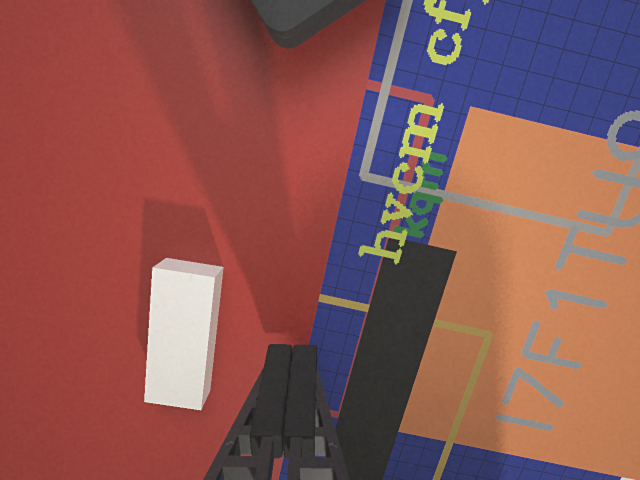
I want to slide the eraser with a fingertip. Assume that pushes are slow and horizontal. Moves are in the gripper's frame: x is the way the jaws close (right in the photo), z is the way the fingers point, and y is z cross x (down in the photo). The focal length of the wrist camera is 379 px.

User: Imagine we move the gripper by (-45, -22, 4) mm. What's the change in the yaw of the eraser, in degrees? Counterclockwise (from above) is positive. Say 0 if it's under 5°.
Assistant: 47
